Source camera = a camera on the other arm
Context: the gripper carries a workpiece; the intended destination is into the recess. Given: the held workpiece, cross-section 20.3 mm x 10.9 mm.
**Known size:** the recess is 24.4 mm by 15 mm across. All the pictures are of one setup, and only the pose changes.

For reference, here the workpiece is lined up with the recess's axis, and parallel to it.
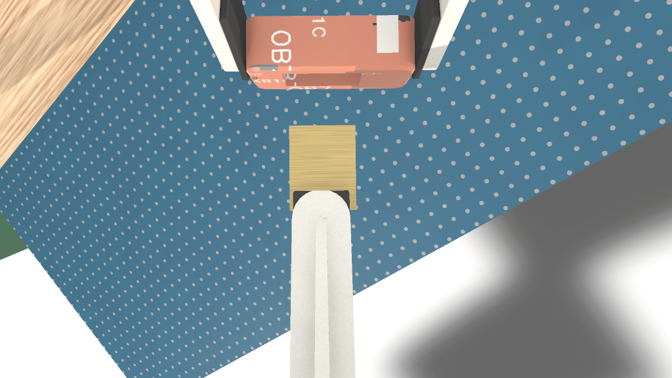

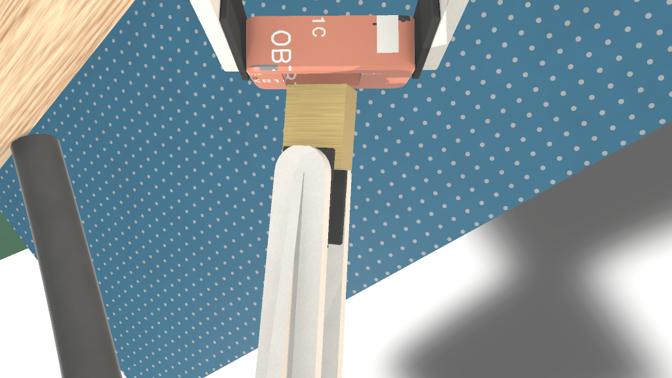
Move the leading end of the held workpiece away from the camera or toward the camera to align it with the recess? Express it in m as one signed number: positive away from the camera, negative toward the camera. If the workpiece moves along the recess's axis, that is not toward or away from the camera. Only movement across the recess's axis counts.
-0.0029
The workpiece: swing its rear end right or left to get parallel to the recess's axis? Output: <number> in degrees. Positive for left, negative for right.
-5
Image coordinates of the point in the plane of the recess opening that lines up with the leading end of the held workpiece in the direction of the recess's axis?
(322, 82)
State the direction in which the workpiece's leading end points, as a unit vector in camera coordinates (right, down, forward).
[0.07, -1.00, 0.00]

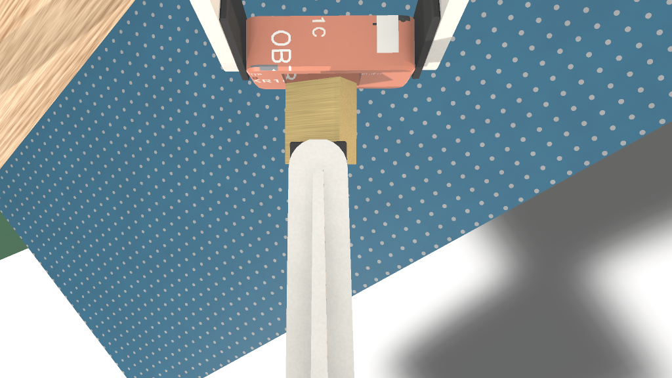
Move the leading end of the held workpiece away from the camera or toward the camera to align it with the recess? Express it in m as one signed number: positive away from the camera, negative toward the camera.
-0.0012
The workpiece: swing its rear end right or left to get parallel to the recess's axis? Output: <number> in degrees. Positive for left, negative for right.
-1
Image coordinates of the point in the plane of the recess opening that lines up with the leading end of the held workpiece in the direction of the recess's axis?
(320, 80)
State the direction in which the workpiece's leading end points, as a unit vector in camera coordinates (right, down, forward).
[0.00, -1.00, -0.02]

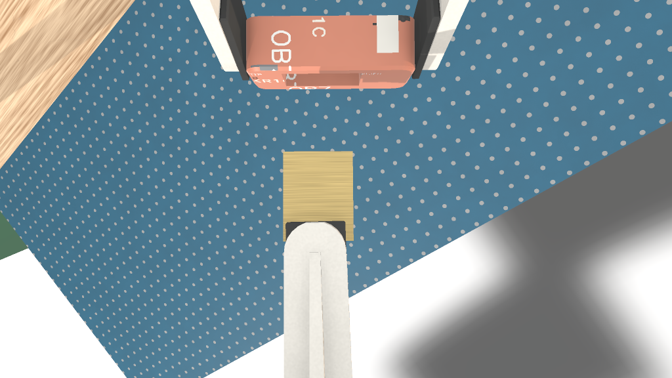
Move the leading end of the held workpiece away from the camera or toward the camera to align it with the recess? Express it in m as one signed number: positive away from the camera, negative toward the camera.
0.0066
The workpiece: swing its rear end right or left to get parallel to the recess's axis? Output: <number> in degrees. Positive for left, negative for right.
0
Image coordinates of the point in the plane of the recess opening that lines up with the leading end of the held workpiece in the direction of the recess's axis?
(317, 74)
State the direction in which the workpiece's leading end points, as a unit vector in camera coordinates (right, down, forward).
[-0.01, -1.00, 0.06]

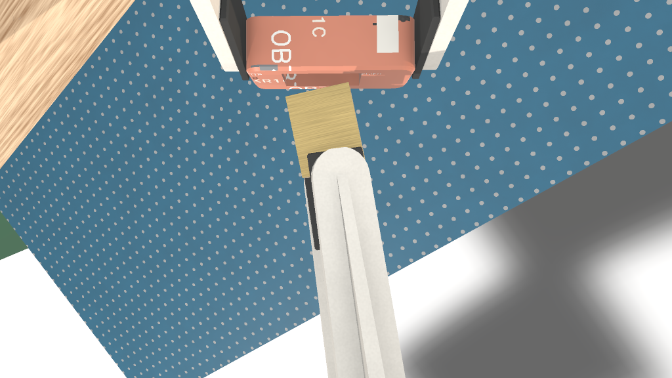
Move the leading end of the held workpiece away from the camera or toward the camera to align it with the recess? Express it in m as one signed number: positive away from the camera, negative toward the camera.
-0.0021
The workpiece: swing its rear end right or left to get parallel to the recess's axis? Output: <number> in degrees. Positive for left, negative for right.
11
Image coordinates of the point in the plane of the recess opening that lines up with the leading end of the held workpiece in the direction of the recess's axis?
(318, 81)
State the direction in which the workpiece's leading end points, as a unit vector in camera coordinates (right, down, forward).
[-0.21, -0.98, 0.00]

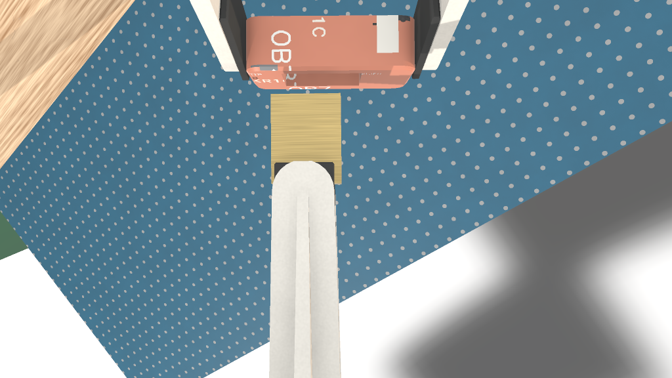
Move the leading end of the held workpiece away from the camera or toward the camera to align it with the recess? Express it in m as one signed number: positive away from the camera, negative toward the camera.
0.0078
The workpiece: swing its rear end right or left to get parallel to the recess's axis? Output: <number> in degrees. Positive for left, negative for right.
0
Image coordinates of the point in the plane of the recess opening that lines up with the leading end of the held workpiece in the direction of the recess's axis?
(306, 73)
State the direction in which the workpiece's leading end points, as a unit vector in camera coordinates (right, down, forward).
[-0.01, -1.00, 0.02]
